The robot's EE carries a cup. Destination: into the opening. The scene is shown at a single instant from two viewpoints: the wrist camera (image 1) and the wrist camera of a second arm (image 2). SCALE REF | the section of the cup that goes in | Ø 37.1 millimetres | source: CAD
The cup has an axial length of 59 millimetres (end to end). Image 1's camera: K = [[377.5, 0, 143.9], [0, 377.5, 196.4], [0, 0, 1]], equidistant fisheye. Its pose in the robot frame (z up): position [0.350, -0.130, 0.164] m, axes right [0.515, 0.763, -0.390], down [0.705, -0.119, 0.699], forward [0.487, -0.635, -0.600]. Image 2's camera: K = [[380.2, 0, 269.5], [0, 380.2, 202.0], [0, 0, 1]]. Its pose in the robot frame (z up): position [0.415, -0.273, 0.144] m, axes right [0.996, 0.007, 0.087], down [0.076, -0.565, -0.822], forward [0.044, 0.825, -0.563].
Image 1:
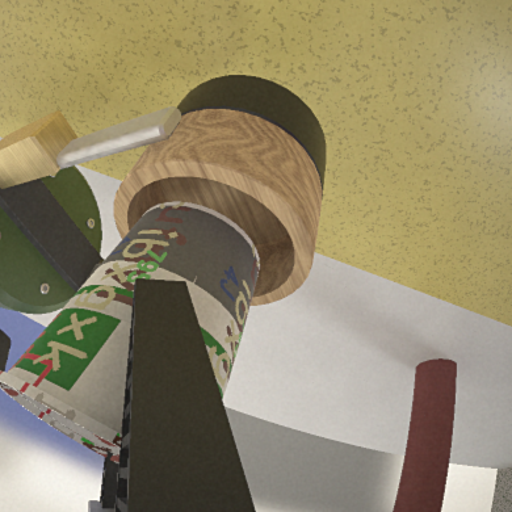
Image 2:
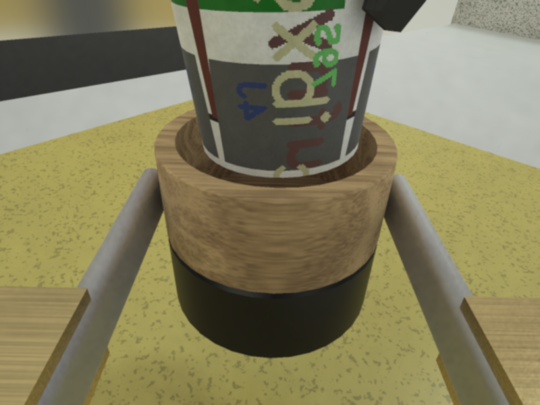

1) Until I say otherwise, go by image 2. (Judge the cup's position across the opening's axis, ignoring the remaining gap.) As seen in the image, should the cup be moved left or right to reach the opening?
Left
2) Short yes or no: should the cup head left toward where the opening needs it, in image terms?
Yes
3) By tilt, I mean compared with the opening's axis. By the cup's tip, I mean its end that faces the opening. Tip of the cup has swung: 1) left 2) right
2
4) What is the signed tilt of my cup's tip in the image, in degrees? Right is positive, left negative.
2°
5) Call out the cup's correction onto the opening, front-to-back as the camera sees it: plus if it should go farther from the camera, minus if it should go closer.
+3.4 mm
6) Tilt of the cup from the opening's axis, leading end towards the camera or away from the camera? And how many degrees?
Away, 1 degree
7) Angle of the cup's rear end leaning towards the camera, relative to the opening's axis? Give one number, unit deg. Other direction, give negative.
1
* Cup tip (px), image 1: (196, 252)
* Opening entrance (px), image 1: (207, 246)
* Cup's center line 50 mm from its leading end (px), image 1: (110, 409)
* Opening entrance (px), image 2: (276, 135)
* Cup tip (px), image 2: (280, 138)
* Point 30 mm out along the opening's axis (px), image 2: (281, 1)
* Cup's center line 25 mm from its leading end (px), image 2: (279, 26)
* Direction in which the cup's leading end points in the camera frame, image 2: [0.02, 0.82, 0.57]
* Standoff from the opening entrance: 1.0 mm
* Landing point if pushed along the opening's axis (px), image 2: (279, 141)
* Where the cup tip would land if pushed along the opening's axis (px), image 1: (197, 249)
